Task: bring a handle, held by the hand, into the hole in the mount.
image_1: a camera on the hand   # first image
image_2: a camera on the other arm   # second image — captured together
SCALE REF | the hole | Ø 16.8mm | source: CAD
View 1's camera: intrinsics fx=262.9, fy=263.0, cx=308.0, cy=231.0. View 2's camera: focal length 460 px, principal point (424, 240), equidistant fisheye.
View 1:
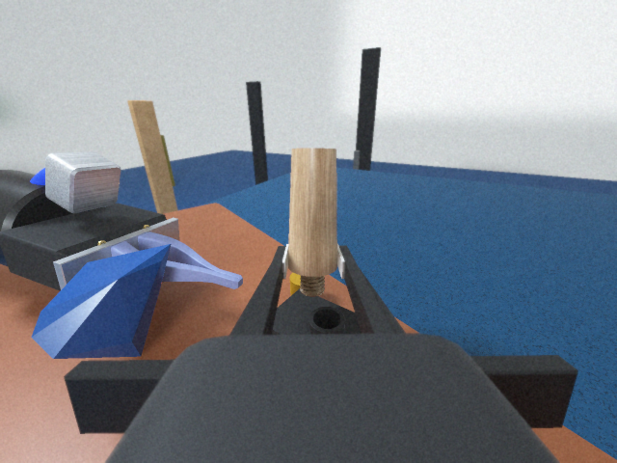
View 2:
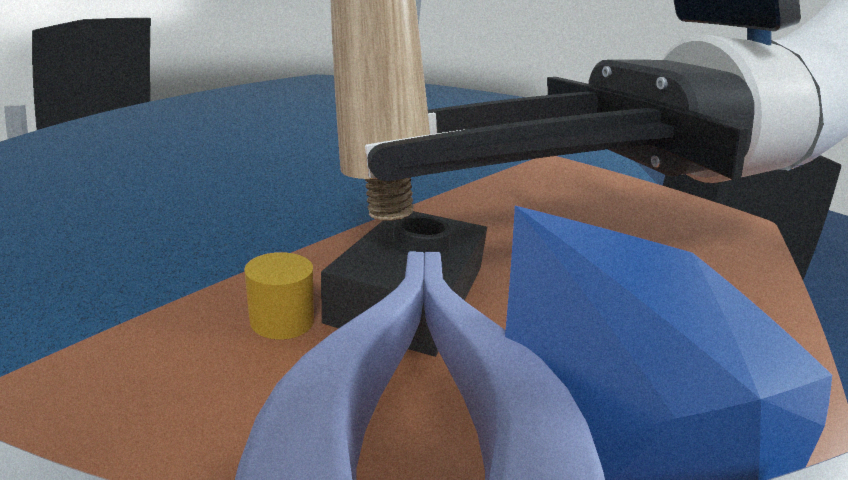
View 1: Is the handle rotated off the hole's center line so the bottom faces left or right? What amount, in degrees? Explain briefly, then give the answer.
Bottom at (312, 290)
50 mm back along its center line: (313, 214)
If it were straight, that would be at (312, 218)
The difference has a component of 0.7 px right
At about 1.74 px/mm, that's 0.7 / 1.74 = 0.4 mm
Its top leans asin(0.4 / 50) = 0° that way
Answer: 0 degrees
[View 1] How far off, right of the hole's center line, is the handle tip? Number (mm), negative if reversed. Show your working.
Bottom at (312, 290), hole at (327, 318)
Gap along the axis ≈ 9.1 mm
Pushed straight in, it lands at (312, 302)
Its miss has a component of 14.9 px left
Scale that way ≈ 1.59 px/mm
Offset = 14.9 / 1.59 = 9.4 mm
Answer: -9.4
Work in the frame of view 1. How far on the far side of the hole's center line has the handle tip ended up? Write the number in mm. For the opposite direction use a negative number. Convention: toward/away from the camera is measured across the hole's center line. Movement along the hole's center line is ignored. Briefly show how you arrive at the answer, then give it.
View 1: bottom at (312, 290), hole at (327, 318)
View 2: bottom at (391, 212), hole at (423, 225)
Let g be the gap along the axis, d the offset away from view 1's camera, and s the offset to the right in view 1
s ≈ -9.3 mm
In view 1 it looks 16.4 mm out along the axis: 0.73 g + 0.68 d + 0.03 s = 16.4
In view 2 it looks 3.5 mm out along the axis: 0.93 g - 0.11 d + 0.36 s = 3.5
Solving: g = 9.1 mm, d = 14.8 mm
Answer: 14.8
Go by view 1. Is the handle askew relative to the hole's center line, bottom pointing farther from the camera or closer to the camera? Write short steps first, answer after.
If it were straight, the handle would be seen about 52° from end-on
It's seen about 62° from end-on
Its top leans 62 - 52 = 10° farther from the camera, so its bottom points closer to the camera
Answer: closer
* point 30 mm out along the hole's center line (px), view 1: (328, 277)
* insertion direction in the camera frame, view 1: [0.01, 0.91, 0.42]
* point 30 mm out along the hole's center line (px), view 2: (431, 148)
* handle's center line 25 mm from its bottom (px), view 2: (384, 141)
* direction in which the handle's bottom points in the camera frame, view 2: [0.06, 0.90, 0.43]
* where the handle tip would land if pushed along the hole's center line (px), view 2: (389, 236)
